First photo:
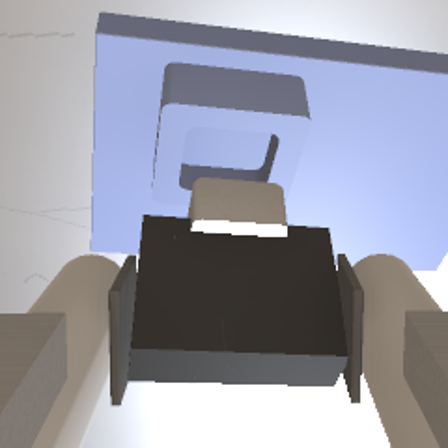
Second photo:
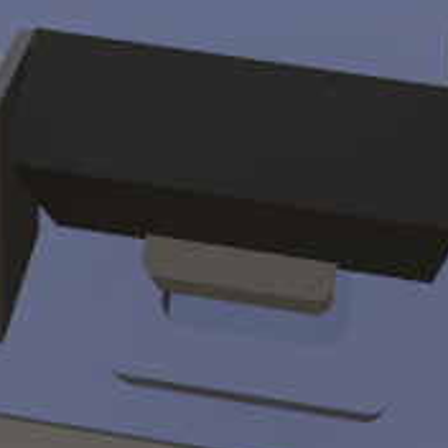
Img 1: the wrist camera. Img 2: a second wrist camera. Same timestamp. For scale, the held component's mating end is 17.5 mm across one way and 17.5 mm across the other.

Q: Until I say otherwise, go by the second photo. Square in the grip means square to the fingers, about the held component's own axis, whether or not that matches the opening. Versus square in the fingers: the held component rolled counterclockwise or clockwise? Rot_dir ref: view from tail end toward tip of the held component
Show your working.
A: Across its tip, its midline runs from (172, 198) to (337, 224)
Square in the fingers, that would run from (170, 212) to (338, 210)
So it's rolled about 9° clockwise
So: clockwise
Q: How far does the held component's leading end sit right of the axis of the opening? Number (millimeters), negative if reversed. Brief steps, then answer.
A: Tip at (254, 211), opening at (264, 239)
Gap along the axis ≈ 12.0 mm
Pushed straight in, it lands at (258, 234)
Its miss has a component of 6.1 px left
Scale that way ≈ 9.39 px/mm
Offset = 6.1 / 9.39 = 0.6 mm
So: -0.6
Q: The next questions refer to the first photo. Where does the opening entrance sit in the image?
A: (227, 162)
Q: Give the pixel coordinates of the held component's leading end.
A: (232, 208)
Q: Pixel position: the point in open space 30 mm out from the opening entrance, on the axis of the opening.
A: (232, 283)
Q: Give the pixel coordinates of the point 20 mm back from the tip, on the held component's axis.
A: (235, 294)
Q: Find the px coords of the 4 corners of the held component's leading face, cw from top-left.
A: (196, 176), (281, 183), (265, 236), (186, 231)
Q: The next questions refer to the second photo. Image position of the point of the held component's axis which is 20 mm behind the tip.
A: (247, 166)
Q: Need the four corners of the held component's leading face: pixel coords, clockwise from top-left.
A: (187, 116), (348, 140), (326, 313), (155, 286)
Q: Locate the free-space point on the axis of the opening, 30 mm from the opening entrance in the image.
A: (255, 176)
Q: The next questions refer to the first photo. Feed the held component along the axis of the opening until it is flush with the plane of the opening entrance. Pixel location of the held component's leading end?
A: (230, 164)
